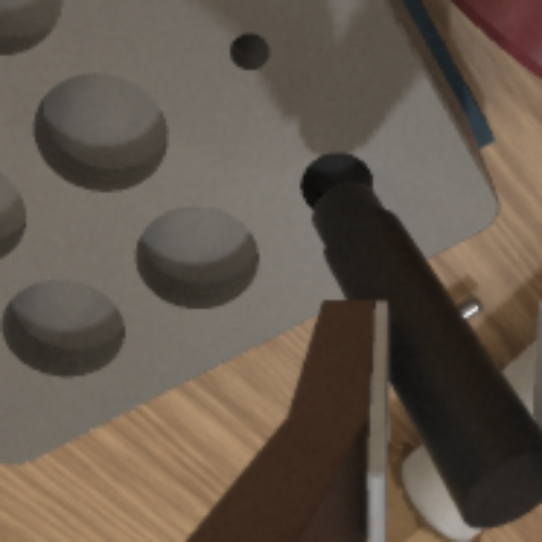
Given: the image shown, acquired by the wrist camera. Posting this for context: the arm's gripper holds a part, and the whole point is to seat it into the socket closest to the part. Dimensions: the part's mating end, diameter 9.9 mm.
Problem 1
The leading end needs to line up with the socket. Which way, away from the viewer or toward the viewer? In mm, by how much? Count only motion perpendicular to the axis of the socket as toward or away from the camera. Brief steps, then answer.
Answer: Leading end at (343, 208), socket at (337, 185)
Gap along the axis ≈ 12.5 mm
Pushed straight in, it lands at (338, 168)
Its miss has a component of 16.7 px toward the viewer
Scale that way ≈ 5.75 px/mm
Offset = 16.7 / 5.75 = 2.9 mm
=> Away, 2.9 mm
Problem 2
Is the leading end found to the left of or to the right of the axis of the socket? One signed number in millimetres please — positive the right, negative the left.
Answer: 0.5
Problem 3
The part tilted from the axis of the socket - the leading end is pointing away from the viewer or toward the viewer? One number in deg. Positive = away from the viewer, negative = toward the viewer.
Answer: -13
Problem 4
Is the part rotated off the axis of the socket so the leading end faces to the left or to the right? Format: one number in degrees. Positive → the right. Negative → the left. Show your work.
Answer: Leading end at (343, 208)
50 mm back along its center line: (510, 486)
If it were straight, that would be at (373, 451)
The difference has a component of 137.0 px to the right
At about 9.5 px/mm, that's 137.0 / 9.5 = 14.4 mm
Its tail end leans asin(14.4 / 50) = 17° that way, so its leading end points to the left
=> -17
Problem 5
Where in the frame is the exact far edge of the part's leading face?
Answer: (344, 232)
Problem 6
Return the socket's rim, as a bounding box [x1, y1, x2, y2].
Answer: [300, 152, 373, 216]
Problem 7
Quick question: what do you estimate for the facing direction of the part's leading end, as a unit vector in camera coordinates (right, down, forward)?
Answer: [-0.40, -0.59, 0.70]
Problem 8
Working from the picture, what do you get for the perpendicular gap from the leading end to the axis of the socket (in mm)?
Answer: 3.0 mm
